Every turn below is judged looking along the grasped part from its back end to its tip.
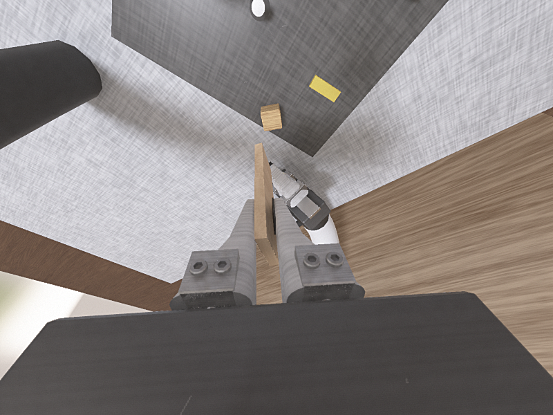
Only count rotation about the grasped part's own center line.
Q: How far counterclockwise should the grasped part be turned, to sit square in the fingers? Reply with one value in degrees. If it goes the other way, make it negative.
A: -15
